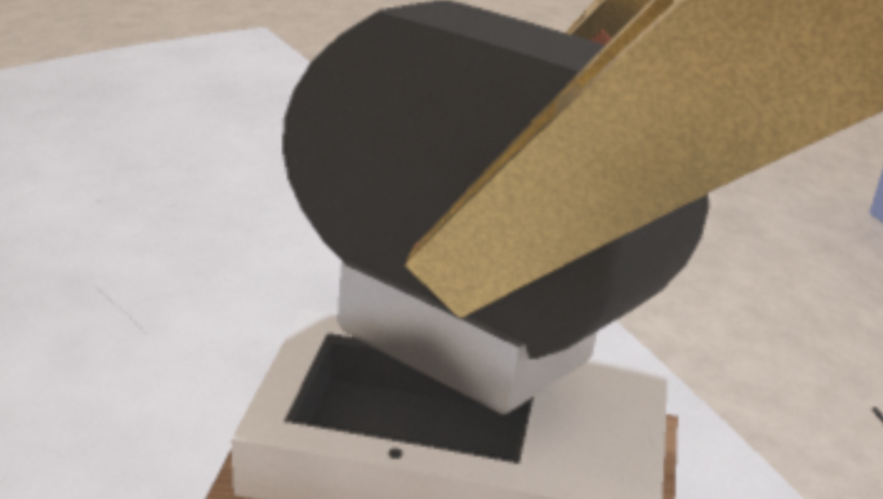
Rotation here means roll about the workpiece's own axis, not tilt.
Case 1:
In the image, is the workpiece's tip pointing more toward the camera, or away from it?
Away
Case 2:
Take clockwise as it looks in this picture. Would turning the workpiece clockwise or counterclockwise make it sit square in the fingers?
Counterclockwise
